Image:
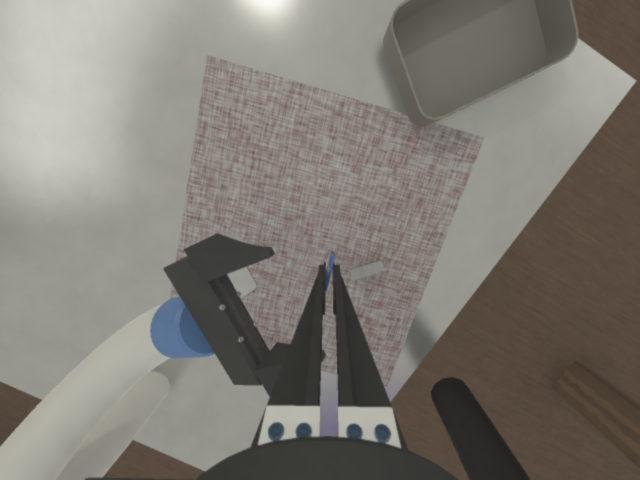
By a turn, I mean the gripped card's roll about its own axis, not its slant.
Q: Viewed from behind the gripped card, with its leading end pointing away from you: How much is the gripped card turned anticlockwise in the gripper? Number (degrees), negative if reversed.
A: -13
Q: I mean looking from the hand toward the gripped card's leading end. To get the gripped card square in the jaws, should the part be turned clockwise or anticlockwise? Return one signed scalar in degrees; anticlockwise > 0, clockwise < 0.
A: 13
